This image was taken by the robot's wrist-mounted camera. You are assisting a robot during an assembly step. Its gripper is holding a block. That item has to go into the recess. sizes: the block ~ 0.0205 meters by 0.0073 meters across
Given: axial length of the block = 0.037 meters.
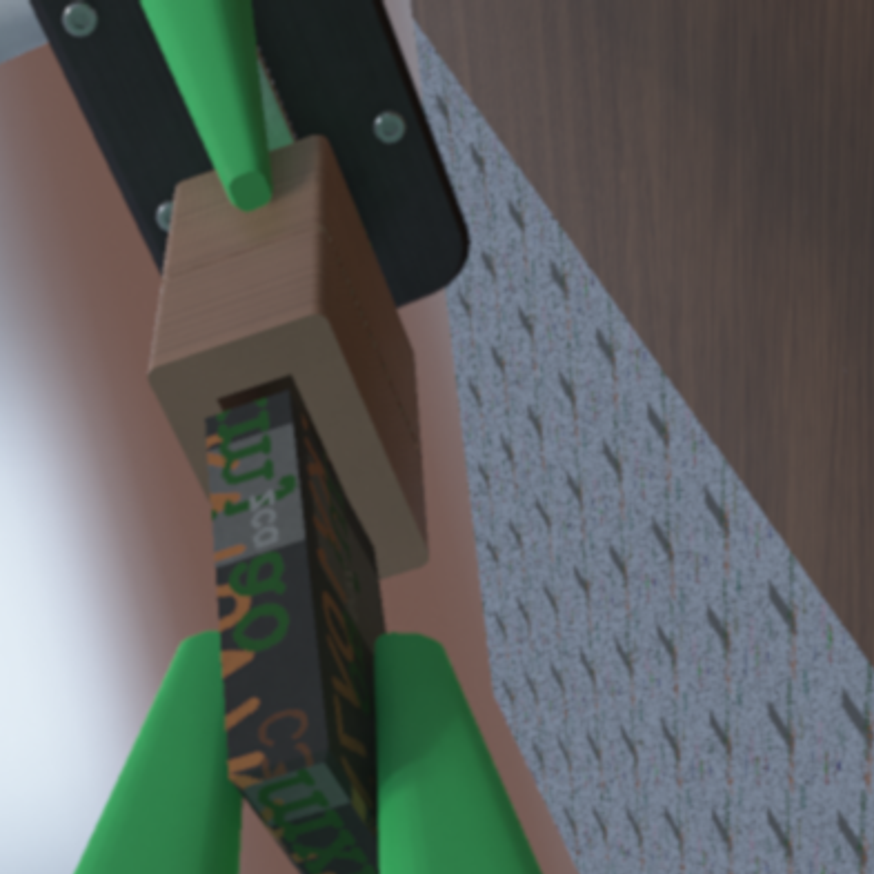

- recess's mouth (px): (293, 470)
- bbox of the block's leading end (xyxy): [214, 392, 365, 561]
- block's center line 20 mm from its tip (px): (312, 662)
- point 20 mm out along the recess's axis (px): (290, 583)
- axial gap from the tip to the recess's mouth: 31.8 mm
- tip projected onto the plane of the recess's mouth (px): (297, 304)
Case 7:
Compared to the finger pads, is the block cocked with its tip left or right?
left
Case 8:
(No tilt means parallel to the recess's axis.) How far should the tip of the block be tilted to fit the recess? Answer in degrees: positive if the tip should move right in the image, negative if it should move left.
+5°
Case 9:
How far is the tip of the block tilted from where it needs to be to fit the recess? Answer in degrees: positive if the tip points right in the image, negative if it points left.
-5°
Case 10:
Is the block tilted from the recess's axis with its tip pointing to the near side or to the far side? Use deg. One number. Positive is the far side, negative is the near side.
-12
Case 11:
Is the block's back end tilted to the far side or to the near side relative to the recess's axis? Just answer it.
far side
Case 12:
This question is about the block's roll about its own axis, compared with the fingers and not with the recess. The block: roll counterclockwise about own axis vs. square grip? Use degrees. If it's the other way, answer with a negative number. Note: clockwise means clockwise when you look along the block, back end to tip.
+21
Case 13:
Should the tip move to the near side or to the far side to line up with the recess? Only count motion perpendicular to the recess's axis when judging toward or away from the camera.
far side
